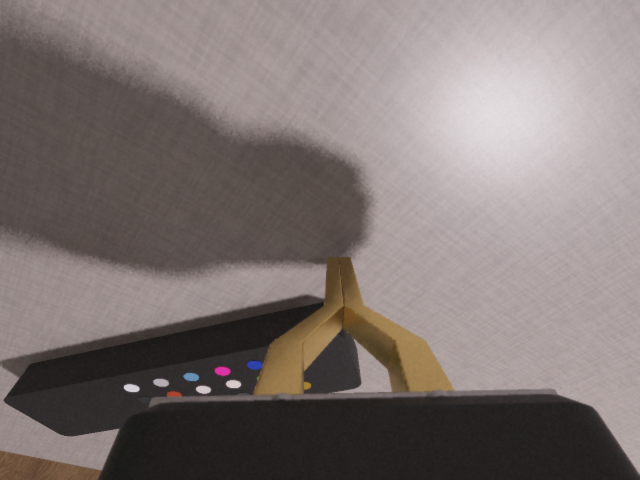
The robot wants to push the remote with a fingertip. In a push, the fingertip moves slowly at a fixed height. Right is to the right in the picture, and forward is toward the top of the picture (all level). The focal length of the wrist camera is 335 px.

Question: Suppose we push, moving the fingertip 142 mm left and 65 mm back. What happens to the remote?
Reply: It slides along with almost no turn.

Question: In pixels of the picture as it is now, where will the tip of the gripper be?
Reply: [53, 369]

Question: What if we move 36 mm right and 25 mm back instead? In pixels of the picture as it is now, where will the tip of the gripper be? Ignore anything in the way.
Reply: [418, 309]

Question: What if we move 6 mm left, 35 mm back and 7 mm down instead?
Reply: [321, 313]

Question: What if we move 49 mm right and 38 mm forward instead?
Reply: [491, 182]

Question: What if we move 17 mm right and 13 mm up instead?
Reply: [387, 292]

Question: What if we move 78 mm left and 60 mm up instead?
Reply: [41, 436]
